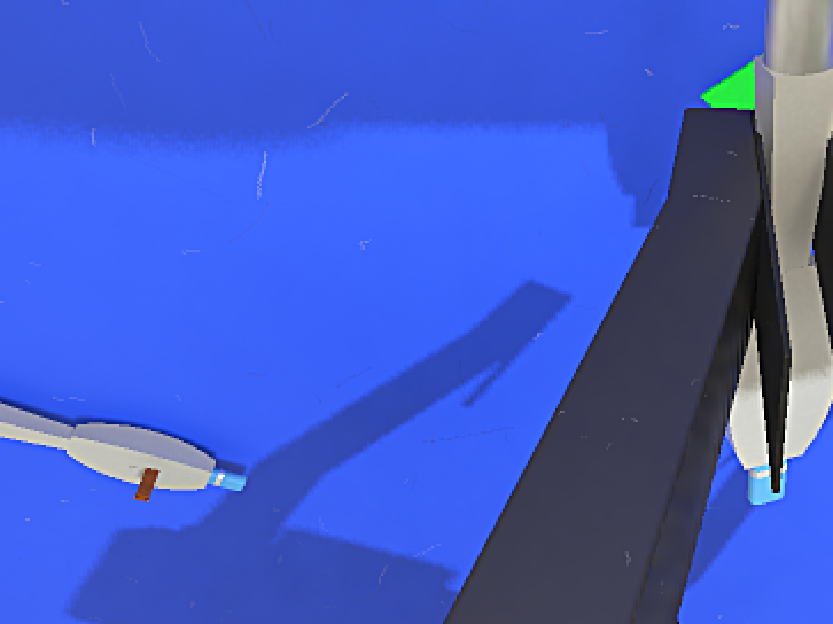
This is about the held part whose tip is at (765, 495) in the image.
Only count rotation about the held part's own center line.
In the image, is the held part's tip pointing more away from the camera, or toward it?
away

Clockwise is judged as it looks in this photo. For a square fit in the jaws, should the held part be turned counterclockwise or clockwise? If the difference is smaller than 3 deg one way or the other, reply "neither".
clockwise
